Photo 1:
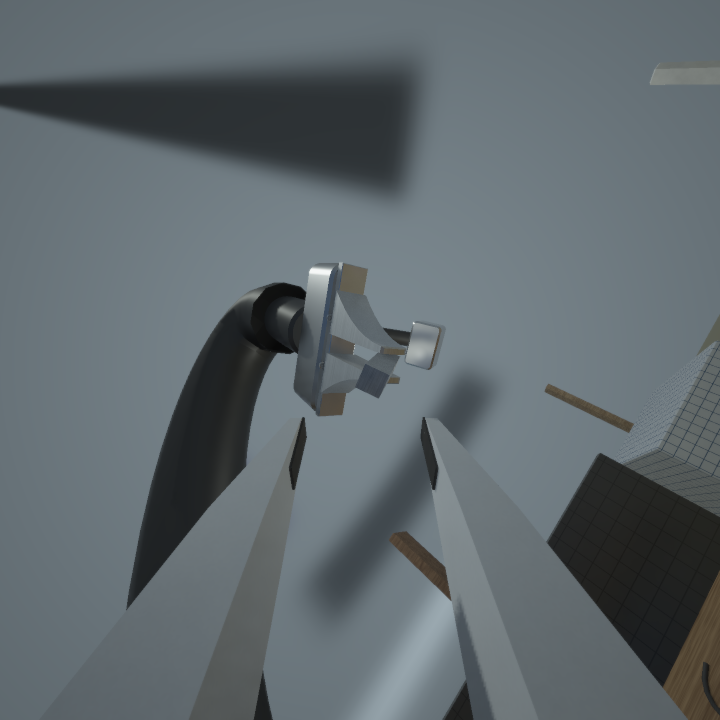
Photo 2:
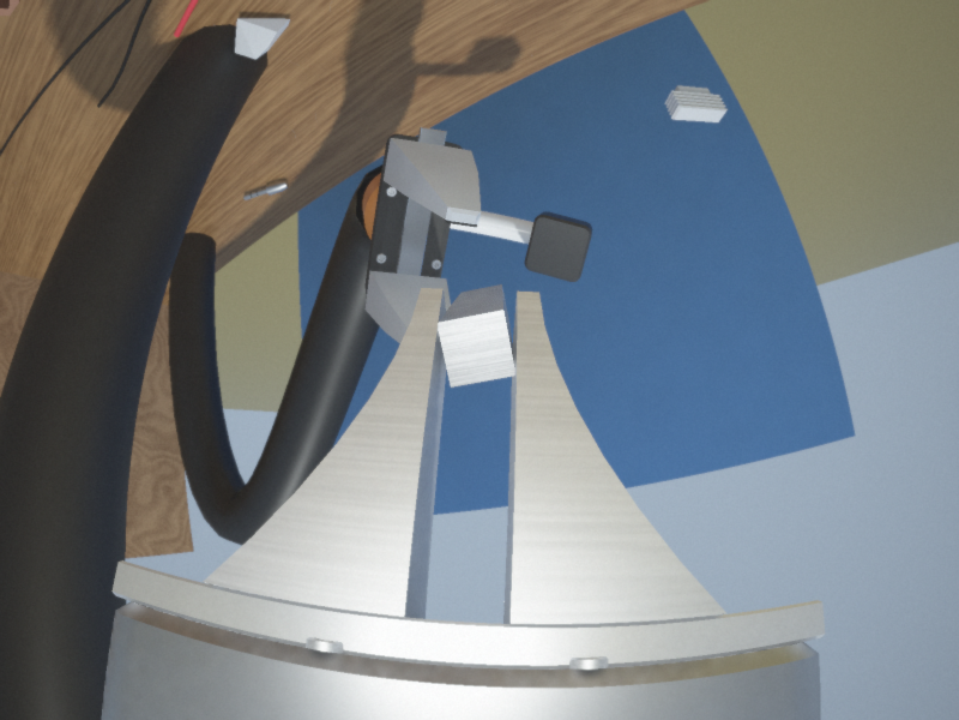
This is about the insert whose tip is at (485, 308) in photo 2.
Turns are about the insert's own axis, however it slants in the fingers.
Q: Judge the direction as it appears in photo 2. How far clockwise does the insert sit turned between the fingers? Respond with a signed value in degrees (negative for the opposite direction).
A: -13

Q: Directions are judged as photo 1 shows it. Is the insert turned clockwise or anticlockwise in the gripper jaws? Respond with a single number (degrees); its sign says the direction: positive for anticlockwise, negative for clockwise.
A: -13
